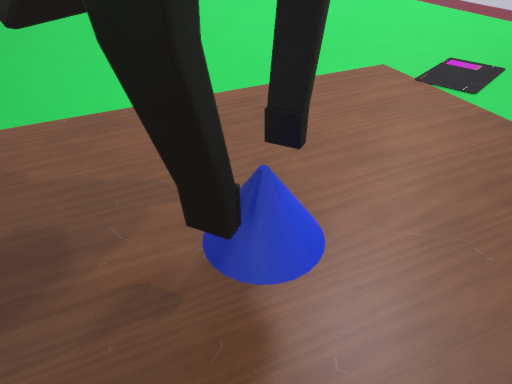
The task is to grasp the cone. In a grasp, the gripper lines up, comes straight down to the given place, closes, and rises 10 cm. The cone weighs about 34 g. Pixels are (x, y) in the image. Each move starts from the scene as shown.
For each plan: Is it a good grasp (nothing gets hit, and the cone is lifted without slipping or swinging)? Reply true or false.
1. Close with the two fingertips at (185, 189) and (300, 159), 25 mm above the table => false
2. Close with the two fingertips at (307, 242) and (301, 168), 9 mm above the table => false
